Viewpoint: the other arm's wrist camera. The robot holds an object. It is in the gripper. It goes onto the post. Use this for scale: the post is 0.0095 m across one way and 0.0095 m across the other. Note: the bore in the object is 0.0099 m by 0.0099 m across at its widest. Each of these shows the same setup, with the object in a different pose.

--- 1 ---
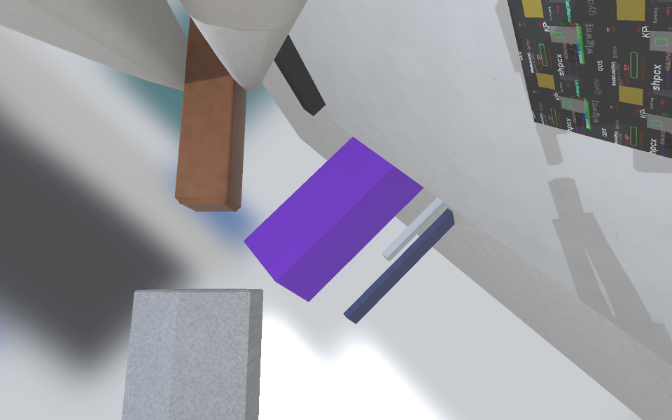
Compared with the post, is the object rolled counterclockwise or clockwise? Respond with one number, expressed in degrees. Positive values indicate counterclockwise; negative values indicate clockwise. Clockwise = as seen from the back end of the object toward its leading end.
0
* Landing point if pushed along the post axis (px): (209, 208)
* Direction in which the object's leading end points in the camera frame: [0.00, -0.98, 0.19]

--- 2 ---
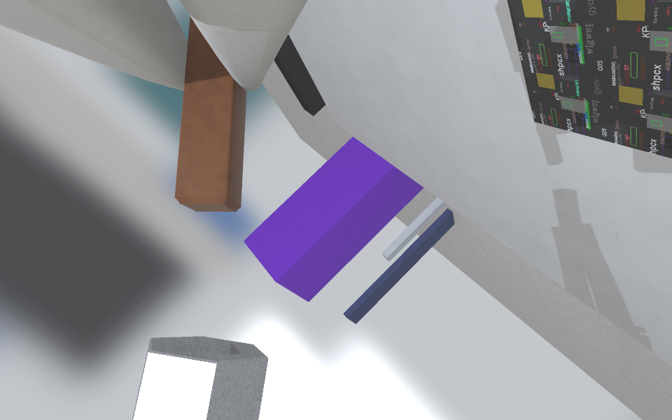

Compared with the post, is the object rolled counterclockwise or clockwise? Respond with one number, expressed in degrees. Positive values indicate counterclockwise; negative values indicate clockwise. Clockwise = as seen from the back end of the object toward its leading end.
-25
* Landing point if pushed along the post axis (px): (217, 209)
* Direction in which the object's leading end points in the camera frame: [0.13, -0.97, 0.19]

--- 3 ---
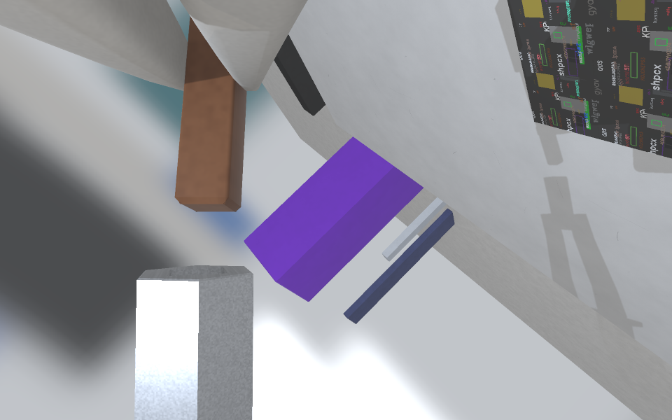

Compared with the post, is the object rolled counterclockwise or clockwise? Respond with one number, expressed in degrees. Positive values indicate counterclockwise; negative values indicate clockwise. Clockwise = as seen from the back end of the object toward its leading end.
-21
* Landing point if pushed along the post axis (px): (201, 211)
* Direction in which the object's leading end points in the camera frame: [0.00, -1.00, 0.03]
